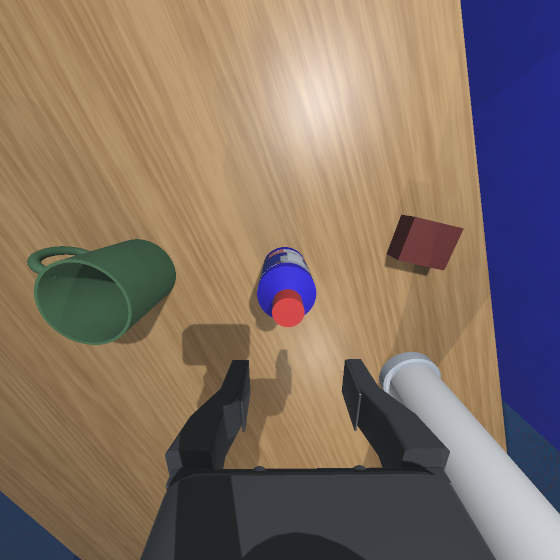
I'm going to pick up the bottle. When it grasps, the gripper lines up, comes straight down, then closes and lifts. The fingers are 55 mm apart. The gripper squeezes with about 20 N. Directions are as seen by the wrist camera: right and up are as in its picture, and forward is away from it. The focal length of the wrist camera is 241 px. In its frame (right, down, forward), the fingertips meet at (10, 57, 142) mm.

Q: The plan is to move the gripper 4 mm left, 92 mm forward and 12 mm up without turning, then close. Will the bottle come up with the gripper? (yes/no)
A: no
